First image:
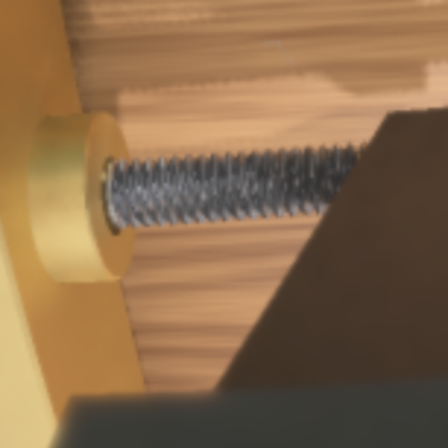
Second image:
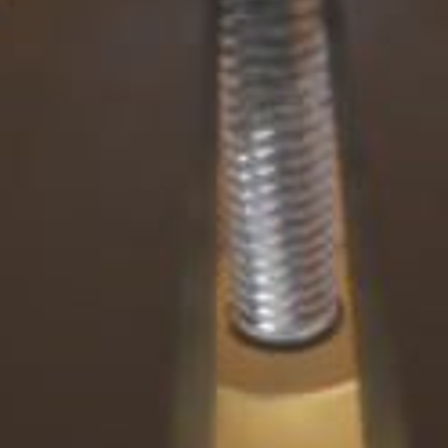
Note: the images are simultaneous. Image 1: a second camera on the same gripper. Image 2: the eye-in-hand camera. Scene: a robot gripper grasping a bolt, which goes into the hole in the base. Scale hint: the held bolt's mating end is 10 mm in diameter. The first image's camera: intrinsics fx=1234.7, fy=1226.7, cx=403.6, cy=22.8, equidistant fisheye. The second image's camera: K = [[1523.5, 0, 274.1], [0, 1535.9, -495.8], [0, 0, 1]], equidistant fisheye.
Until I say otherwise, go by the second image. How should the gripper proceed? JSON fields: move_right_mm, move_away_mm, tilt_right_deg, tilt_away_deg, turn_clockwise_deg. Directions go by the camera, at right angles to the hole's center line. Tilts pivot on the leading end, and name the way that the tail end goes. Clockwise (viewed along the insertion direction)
{"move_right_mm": 0.0, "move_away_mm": -0.4, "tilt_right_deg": 0, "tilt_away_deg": 0, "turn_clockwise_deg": 0}
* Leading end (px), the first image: (115, 194)
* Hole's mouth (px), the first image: (113, 195)
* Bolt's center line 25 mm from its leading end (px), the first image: (292, 181)
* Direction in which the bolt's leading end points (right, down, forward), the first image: [-0.99, 0.09, 0.05]
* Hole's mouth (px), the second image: (284, 315)
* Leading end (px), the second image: (283, 311)
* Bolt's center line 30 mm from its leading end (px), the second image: (273, 35)
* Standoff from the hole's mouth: 0 mm
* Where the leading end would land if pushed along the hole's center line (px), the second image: (283, 312)
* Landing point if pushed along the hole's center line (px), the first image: (113, 194)
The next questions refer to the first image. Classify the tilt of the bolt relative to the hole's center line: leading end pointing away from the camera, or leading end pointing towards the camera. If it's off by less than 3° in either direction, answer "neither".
neither
